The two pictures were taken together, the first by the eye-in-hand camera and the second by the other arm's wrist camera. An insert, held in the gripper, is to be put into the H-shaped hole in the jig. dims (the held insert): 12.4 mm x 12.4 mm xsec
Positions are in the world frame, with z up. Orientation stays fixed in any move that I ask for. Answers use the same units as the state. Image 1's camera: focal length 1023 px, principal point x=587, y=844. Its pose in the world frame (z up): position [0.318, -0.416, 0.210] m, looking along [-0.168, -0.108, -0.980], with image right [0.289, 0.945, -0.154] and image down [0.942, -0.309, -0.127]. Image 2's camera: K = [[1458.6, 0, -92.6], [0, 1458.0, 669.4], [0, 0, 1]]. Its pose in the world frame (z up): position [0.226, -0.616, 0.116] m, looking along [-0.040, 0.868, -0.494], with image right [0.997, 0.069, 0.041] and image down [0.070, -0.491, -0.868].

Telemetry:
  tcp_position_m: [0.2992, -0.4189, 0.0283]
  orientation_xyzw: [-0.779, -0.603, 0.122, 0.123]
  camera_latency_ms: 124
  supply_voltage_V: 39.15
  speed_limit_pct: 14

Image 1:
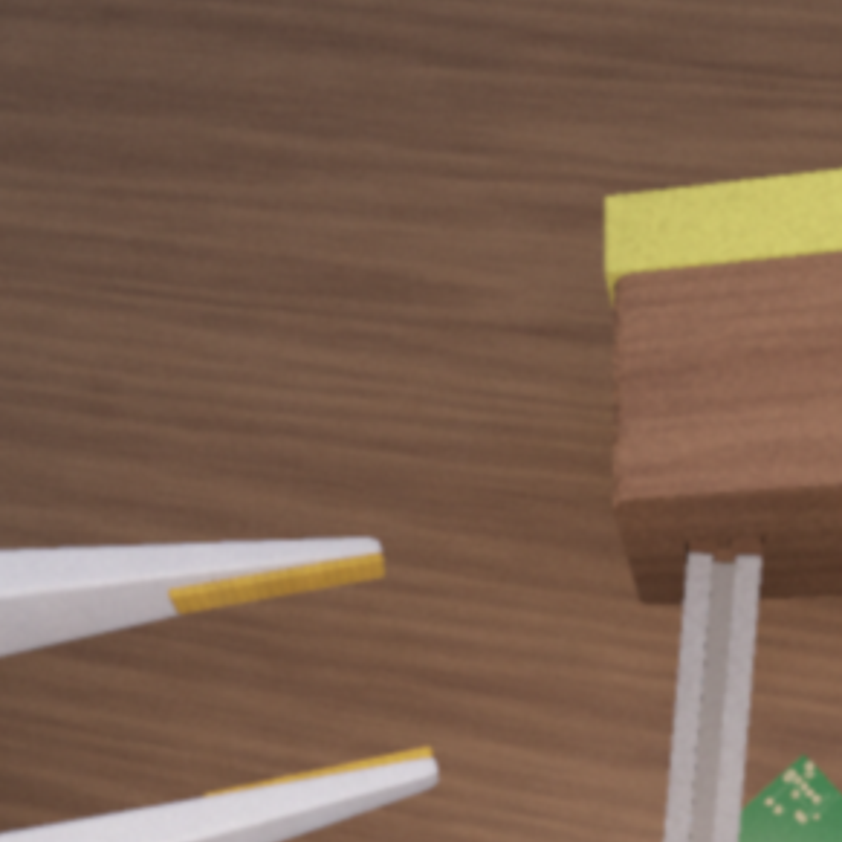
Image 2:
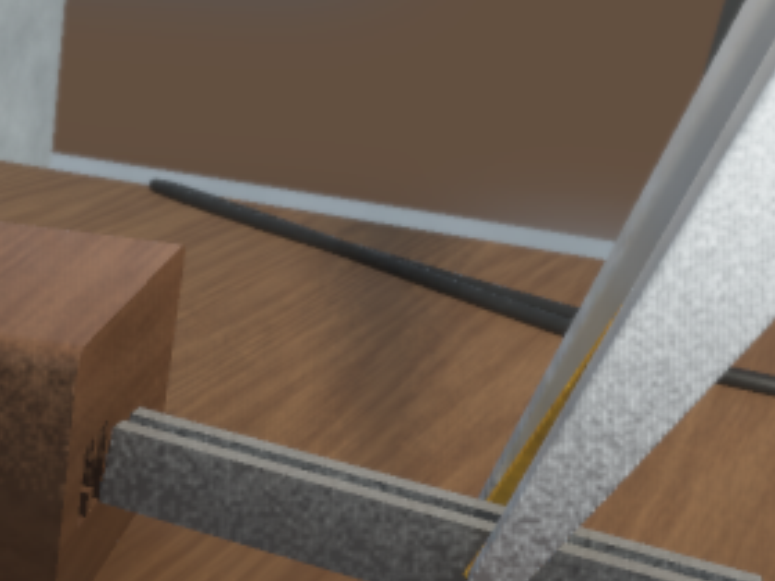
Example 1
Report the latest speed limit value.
14%
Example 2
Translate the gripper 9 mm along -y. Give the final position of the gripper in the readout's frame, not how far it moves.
[0.2992, -0.4279, 0.0283]
